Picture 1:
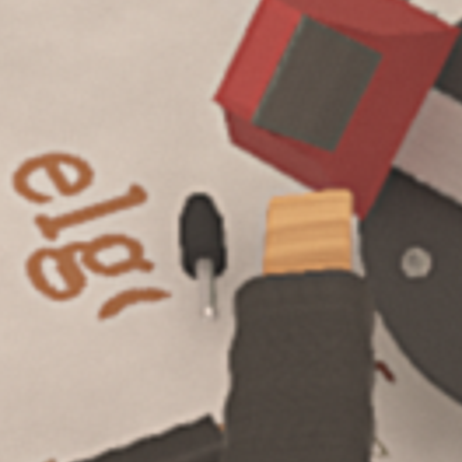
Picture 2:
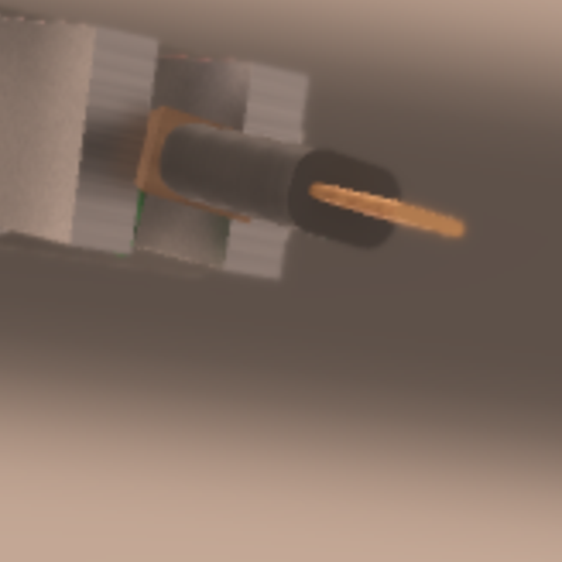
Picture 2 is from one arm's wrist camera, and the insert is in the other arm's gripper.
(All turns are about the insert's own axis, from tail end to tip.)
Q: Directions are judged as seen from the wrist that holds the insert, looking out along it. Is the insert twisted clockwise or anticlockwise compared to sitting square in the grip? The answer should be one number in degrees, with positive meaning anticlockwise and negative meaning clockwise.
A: 6

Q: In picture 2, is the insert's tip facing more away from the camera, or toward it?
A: toward
